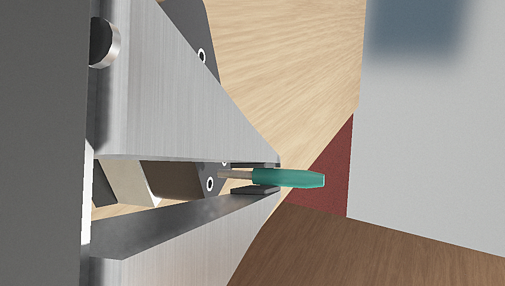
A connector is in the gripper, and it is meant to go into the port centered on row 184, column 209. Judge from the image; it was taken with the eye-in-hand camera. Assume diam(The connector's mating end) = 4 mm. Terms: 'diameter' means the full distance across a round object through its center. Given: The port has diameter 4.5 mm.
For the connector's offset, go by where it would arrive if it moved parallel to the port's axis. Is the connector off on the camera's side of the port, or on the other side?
the camera's side
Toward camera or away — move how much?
7.2 mm away from the camera.
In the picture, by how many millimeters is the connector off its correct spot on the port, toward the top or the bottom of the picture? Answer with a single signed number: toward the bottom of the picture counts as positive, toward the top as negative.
-5.4 mm
